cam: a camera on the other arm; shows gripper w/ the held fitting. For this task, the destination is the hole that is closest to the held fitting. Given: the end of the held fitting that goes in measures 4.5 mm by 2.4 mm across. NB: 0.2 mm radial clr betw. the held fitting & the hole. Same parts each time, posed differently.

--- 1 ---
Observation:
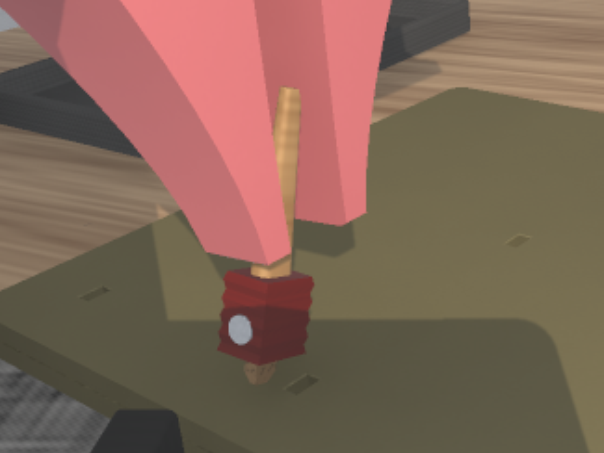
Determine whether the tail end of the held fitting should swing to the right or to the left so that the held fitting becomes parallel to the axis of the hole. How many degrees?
left, 17°
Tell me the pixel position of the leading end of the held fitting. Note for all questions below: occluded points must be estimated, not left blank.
x=258, y=382
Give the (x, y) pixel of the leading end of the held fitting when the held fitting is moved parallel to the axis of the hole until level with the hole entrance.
x=260, y=389
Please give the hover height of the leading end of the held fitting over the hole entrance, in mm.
1 mm

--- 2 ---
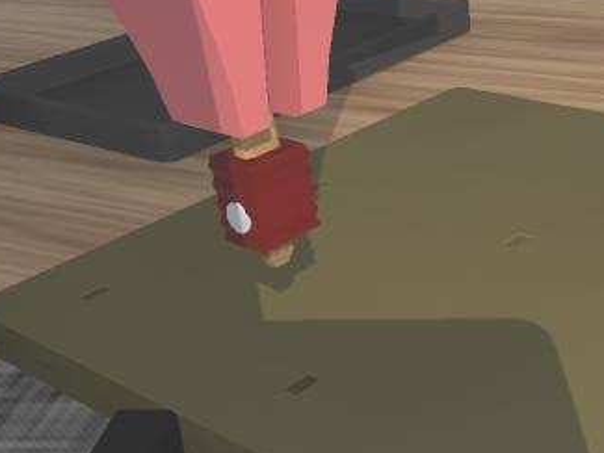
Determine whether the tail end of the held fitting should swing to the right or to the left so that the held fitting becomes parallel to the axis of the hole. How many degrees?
0°
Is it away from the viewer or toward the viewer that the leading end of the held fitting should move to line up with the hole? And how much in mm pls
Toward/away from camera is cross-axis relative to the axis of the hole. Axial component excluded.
0 mm
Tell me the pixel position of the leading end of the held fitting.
x=279, y=263
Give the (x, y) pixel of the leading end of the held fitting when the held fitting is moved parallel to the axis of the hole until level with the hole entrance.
x=302, y=383
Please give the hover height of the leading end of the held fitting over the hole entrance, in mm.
21 mm

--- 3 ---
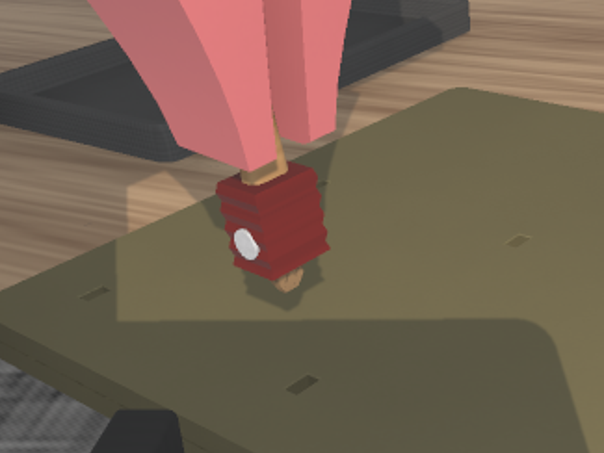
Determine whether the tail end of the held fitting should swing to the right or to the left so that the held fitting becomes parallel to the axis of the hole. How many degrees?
right, 1°
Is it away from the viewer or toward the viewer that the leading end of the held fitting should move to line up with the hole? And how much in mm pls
away, 4 mm
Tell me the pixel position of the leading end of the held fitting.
x=288, y=288
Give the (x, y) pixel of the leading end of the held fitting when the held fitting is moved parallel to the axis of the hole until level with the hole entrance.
x=309, y=395
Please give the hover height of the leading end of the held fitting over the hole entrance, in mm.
19 mm

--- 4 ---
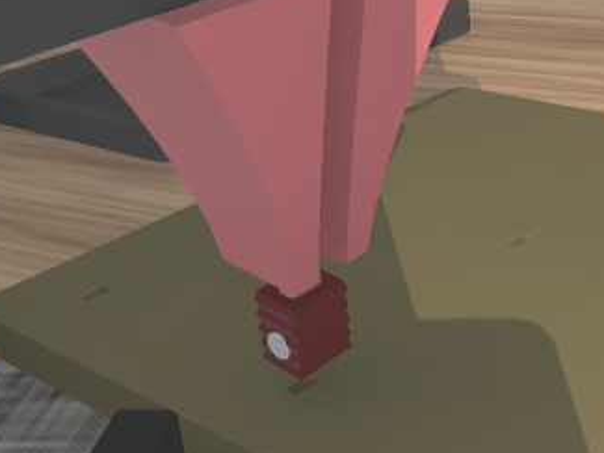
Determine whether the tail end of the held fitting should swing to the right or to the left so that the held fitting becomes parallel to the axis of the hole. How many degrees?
left, 3°
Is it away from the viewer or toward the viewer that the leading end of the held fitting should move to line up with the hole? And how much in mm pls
toward, 1 mm
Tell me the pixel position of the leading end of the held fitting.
x=310, y=376
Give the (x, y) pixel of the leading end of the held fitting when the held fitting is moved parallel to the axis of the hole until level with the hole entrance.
x=311, y=379
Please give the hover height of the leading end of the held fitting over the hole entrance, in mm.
1 mm

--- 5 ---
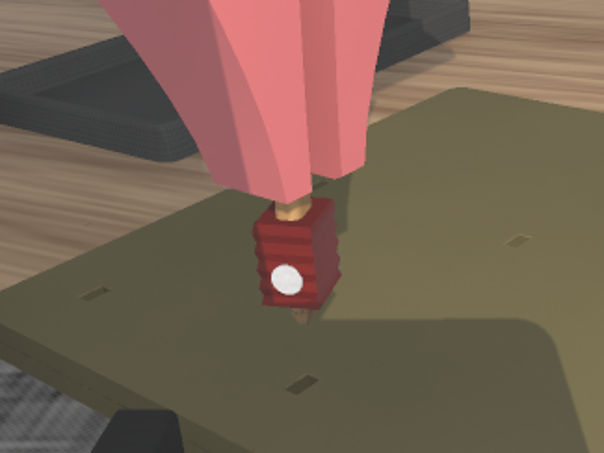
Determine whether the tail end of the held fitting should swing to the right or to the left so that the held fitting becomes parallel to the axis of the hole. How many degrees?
left, 3°
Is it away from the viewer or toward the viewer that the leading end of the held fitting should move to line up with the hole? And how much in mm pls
away, 3 mm
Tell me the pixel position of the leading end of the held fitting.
x=306, y=319
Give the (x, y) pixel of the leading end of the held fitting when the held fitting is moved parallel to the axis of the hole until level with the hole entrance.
x=319, y=391
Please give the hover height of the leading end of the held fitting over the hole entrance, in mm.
13 mm

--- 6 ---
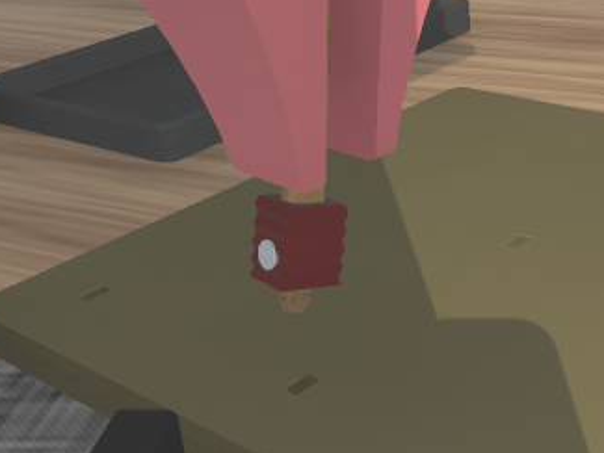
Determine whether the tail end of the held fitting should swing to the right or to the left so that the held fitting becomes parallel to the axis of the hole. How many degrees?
left, 15°
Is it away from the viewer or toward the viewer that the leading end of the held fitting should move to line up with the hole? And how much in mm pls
toward, 3 mm
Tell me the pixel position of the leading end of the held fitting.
x=292, y=311
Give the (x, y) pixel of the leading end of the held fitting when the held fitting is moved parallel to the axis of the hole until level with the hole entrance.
x=304, y=372
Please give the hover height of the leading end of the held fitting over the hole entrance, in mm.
11 mm
